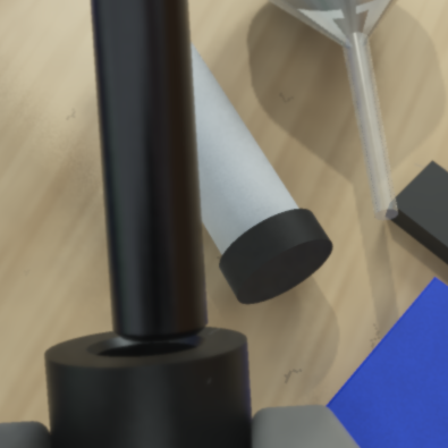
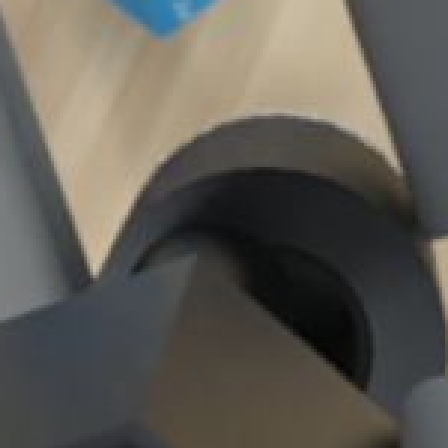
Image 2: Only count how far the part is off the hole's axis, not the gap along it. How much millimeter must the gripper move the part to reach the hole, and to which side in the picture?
3 mm to the right
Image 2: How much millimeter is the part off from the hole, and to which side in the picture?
3 mm to the left
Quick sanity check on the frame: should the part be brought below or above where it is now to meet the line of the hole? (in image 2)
Below
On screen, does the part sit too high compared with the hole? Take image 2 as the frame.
Yes
